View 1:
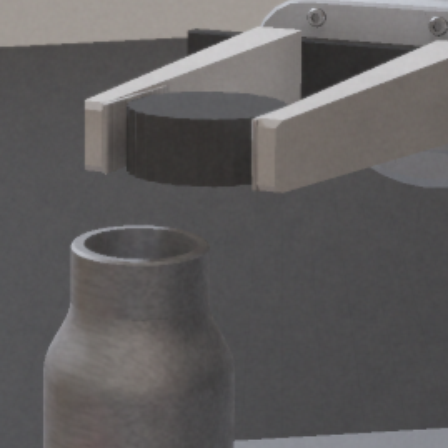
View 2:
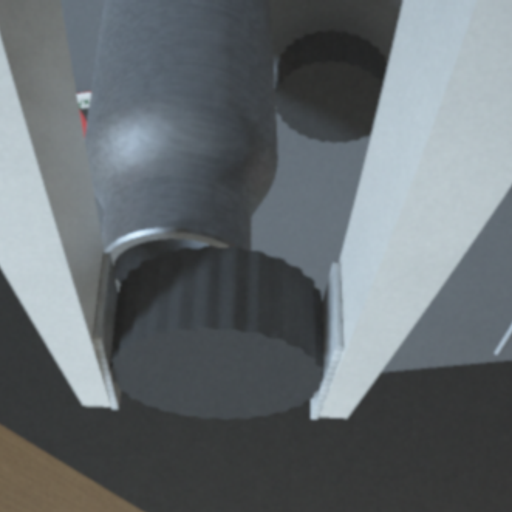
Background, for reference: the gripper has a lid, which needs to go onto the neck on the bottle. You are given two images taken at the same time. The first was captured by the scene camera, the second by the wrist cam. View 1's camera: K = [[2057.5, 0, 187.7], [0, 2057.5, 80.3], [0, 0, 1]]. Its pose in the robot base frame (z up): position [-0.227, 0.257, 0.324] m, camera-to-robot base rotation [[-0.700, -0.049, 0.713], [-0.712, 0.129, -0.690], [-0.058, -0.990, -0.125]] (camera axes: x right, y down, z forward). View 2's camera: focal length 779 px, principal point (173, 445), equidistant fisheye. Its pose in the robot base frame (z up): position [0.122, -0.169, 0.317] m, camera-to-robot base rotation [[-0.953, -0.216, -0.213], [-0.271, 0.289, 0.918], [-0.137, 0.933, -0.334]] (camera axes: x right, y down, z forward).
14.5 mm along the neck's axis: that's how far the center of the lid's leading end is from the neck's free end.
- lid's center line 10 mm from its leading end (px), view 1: (207, 125)
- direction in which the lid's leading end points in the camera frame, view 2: [0.06, -0.94, 0.34]
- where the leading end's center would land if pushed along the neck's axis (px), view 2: (220, 234)
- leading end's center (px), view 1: (207, 169)
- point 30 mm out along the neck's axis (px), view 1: (141, 108)
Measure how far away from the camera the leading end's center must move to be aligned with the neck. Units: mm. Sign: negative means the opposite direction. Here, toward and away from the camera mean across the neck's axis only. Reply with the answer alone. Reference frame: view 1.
-8.4
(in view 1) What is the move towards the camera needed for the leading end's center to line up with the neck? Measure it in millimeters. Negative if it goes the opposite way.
8.4
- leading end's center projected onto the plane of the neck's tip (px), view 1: (206, 233)
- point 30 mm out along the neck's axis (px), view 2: (169, 414)
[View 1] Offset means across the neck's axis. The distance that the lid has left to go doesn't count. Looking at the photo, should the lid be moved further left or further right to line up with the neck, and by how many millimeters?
Further left, 14.4 mm
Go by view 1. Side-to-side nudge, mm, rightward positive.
-14.4 mm
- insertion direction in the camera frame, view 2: [0.04, -0.95, 0.31]
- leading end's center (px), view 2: (219, 303)
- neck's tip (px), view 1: (140, 243)
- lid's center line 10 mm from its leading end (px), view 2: (217, 354)
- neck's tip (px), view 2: (175, 272)
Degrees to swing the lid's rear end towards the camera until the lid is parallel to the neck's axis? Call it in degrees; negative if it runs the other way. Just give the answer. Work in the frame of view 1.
2
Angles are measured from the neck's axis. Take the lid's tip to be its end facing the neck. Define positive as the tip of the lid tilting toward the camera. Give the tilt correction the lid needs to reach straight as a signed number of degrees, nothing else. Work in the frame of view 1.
-2
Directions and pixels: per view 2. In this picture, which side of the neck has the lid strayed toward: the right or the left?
It has strayed toward the right.
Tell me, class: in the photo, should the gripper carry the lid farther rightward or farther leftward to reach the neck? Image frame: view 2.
It should carry it farther leftward.
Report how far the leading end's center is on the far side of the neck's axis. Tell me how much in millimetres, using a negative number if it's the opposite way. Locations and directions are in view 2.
-14.4
